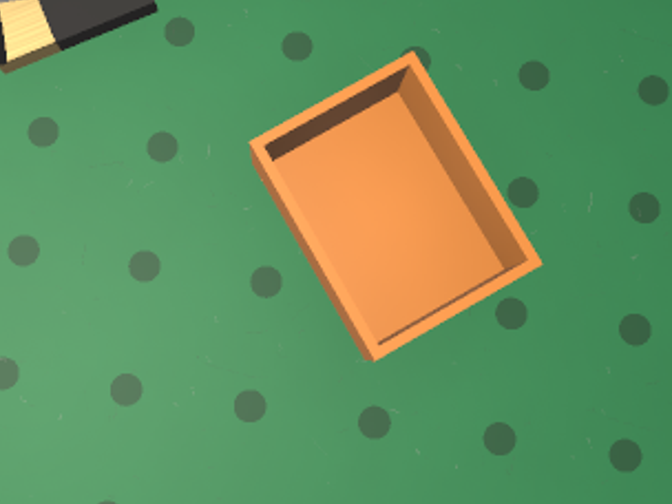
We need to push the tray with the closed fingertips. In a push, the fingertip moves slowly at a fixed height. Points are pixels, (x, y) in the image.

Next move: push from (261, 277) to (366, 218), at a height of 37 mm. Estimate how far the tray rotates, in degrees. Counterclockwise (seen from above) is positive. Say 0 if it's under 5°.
0

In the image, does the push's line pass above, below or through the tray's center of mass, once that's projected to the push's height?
Through it

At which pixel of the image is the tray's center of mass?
(387, 212)
